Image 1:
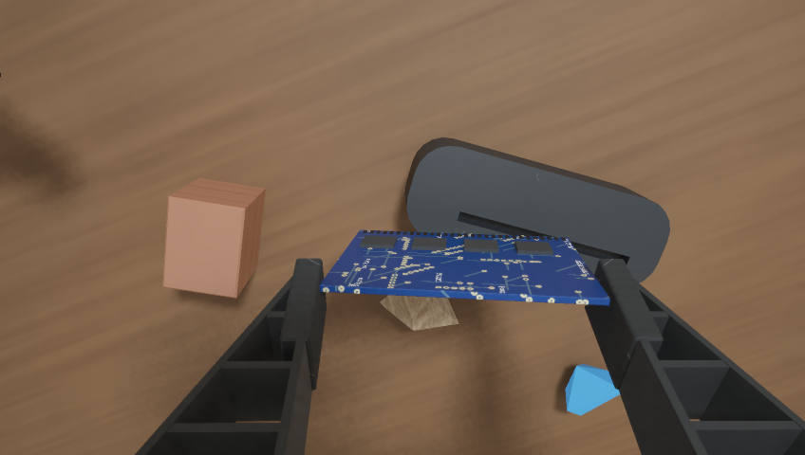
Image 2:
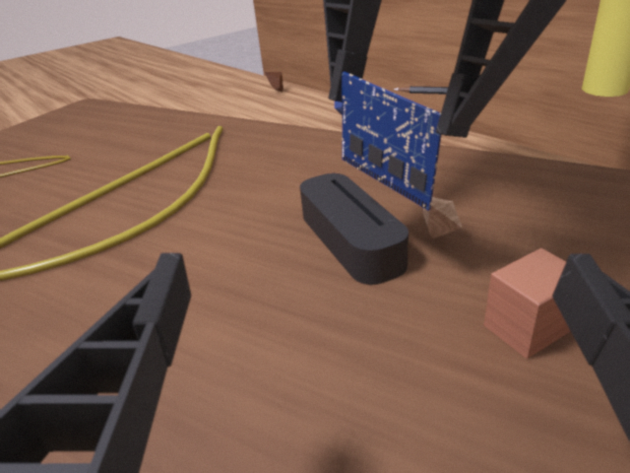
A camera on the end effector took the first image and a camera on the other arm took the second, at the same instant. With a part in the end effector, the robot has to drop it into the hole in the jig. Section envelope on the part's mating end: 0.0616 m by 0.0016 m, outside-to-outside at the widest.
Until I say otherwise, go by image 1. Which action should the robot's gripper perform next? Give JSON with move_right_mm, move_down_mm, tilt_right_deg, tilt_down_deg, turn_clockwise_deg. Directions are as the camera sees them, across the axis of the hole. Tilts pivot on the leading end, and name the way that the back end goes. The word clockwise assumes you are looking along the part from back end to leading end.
{"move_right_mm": 32.8, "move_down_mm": 9.7, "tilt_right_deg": 7, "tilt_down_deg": 2, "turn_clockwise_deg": 15}
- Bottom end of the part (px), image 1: [461, 235]
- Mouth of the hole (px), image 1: [544, 239]
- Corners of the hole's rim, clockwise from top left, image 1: [460, 211], [629, 256], [626, 265], [457, 220]
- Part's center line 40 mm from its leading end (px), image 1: [461, 280]
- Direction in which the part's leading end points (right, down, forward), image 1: [0.11, -0.24, 0.97]
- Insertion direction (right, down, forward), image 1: [-0.02, -0.28, 0.96]
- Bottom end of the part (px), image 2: [383, 183]
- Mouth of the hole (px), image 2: [355, 200]
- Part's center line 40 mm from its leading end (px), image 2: [387, 111]
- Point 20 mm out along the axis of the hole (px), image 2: [353, 170]
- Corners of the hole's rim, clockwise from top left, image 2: [330, 180], [334, 179], [384, 224], [379, 226]
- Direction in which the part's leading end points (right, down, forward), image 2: [0.02, 0.77, 0.64]
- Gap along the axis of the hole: 27.4 mm
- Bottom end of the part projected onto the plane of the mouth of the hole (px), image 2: [383, 227]
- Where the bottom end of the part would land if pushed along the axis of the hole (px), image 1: [452, 212]
